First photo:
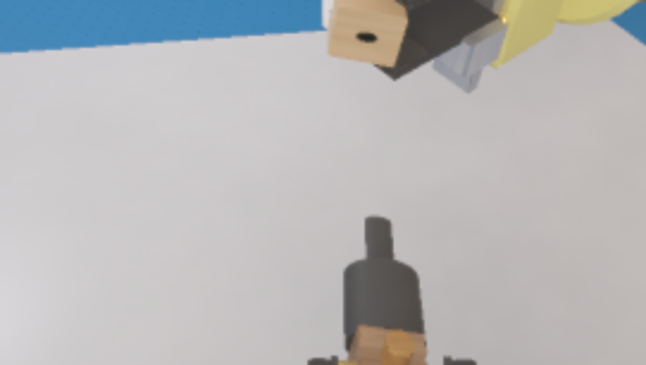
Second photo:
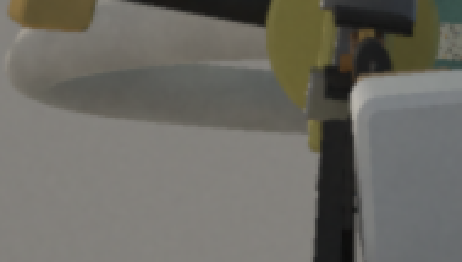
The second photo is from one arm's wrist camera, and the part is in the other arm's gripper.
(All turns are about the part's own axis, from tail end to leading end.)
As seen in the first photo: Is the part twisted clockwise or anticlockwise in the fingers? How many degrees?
clockwise, 12.1°
